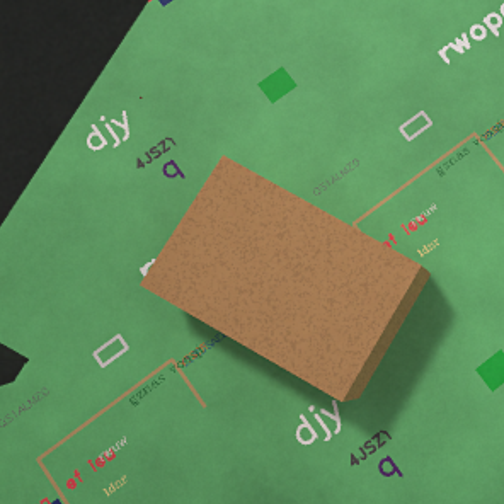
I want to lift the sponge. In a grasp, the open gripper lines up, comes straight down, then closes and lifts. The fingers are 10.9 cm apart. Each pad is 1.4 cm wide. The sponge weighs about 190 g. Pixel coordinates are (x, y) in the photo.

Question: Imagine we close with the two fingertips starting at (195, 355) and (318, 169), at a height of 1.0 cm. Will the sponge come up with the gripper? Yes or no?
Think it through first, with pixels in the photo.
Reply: Way in: clear.
The fingers overlap it by 2.0 cm from their tips.
Width at the pads: 7.1 cm
Once gripped, the pads press on it head-on.
Weight: about 190 g
Center of mass: (292, 279), 2.2 cm horizontally from the middle of where it's gripped
The pads can hold that.
Answer: Yes
